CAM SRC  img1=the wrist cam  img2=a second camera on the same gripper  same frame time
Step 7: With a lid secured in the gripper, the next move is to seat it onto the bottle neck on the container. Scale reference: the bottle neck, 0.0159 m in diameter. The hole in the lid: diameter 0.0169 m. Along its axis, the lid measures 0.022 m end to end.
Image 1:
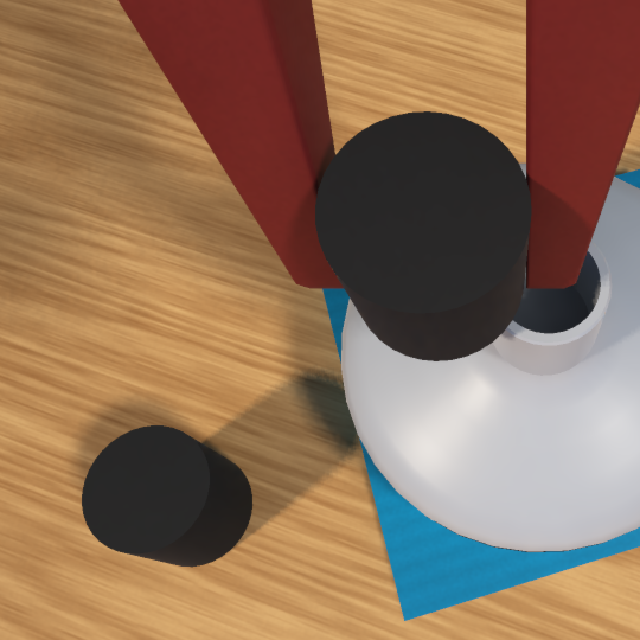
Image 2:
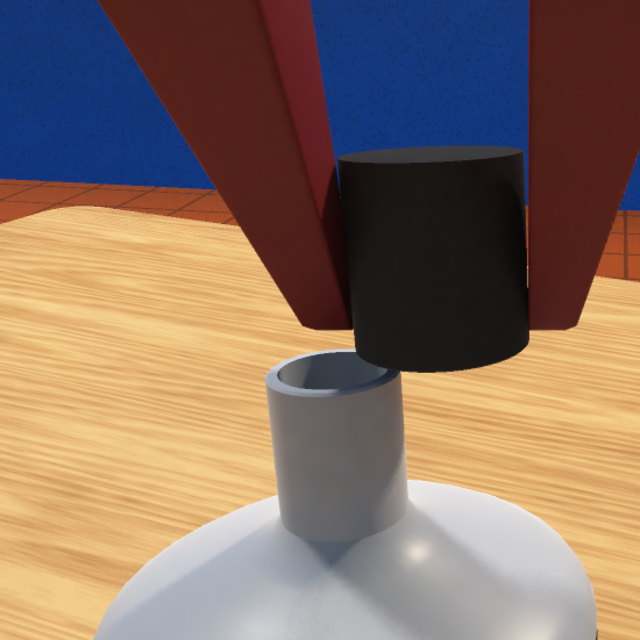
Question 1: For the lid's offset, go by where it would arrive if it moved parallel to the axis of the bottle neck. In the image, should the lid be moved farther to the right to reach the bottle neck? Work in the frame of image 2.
No

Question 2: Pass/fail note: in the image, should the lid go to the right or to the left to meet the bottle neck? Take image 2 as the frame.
To the left

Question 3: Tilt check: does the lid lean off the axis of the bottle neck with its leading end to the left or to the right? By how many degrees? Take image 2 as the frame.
Right, 1°
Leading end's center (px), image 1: (439, 277)
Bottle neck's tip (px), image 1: (548, 282)
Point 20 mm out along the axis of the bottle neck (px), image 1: (555, 222)
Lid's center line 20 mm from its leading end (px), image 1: (425, 217)
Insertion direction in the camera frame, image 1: [-0.01, 0.28, 0.96]
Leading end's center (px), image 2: (443, 344)
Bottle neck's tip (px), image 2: (333, 369)
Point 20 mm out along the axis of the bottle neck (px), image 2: (319, 202)
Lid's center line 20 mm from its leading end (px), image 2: (432, 174)
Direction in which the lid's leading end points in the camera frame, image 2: [0.03, 0.95, 0.30]
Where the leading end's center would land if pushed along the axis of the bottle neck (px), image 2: (444, 367)
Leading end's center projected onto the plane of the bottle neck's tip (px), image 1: (441, 285)
